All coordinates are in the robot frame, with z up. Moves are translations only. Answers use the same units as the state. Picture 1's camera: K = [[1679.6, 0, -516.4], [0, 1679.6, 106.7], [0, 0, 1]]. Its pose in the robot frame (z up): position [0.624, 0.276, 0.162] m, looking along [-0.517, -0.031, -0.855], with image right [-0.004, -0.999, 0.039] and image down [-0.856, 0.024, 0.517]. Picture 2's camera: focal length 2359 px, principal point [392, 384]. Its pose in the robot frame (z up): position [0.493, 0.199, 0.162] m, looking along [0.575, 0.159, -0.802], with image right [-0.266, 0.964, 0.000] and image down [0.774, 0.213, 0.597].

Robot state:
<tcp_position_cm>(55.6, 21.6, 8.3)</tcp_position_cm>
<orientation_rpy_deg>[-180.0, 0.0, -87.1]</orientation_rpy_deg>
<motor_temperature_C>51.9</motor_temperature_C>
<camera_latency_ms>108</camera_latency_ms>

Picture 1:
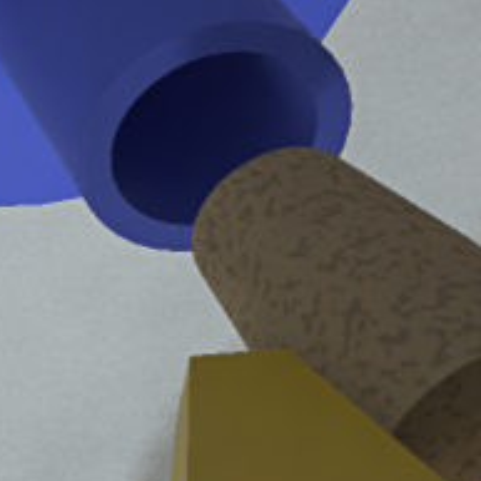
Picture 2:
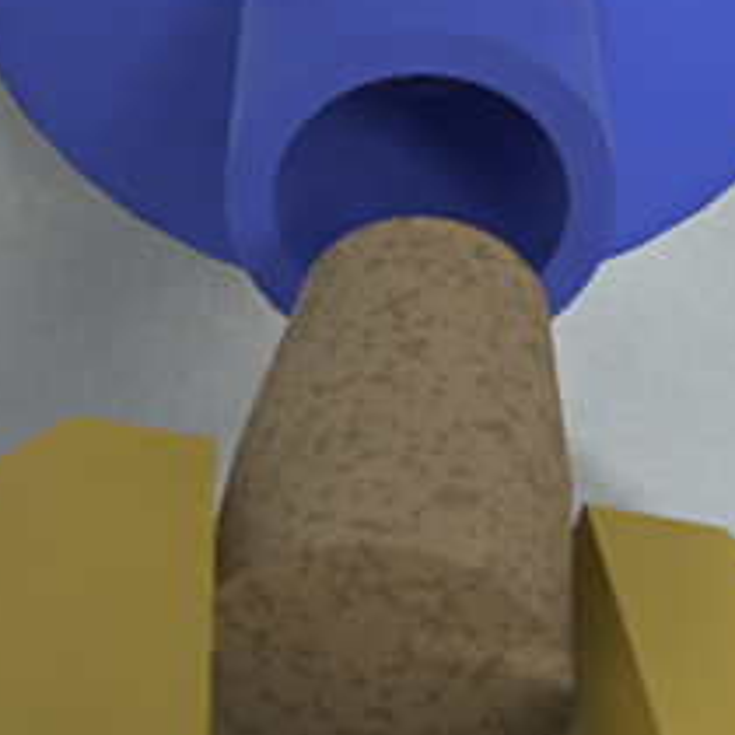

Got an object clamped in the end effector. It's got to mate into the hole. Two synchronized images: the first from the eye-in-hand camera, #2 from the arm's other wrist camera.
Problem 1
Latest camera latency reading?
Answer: 108 ms
